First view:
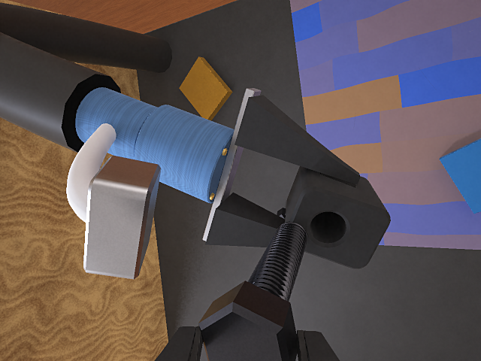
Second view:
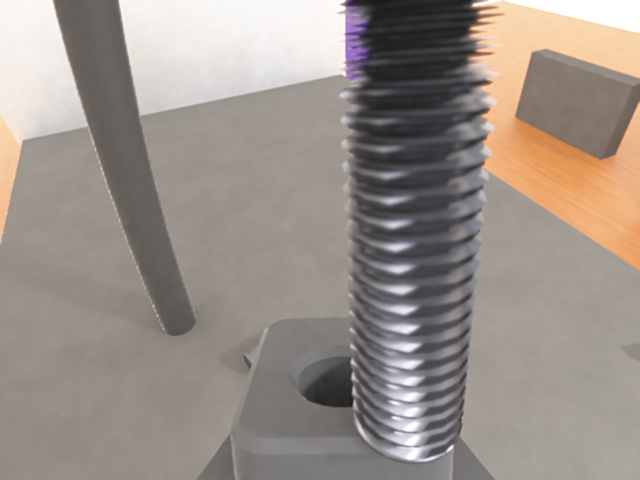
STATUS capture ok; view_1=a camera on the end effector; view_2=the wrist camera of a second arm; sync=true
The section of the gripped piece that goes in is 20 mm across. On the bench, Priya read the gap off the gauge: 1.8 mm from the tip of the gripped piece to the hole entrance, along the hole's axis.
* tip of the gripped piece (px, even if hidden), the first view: [291, 236]
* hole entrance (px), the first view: [328, 229]
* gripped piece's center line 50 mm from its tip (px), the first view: [273, 279]
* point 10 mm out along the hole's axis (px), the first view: [329, 237]
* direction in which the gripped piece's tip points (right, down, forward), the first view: [0.32, -0.25, 0.91]
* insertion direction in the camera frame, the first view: [0.16, -0.33, 0.93]
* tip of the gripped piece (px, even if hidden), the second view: [406, 419]
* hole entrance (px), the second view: [342, 372]
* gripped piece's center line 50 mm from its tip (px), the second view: [414, 154]
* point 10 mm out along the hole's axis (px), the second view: [341, 333]
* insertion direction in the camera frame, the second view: [0.04, 0.97, 0.25]
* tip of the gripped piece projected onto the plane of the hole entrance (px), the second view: [406, 427]
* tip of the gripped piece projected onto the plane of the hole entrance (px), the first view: [291, 234]
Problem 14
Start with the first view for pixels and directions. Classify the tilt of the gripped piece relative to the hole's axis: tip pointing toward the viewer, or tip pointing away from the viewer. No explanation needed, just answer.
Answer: away
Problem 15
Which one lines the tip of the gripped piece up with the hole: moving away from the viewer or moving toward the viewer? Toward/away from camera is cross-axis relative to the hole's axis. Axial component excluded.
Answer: toward
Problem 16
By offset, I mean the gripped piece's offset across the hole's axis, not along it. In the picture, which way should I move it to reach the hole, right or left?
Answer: right
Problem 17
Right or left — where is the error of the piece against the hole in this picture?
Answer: Left
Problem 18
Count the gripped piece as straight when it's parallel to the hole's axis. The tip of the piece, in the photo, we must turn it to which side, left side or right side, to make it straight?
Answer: left
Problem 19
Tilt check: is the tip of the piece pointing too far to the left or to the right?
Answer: right
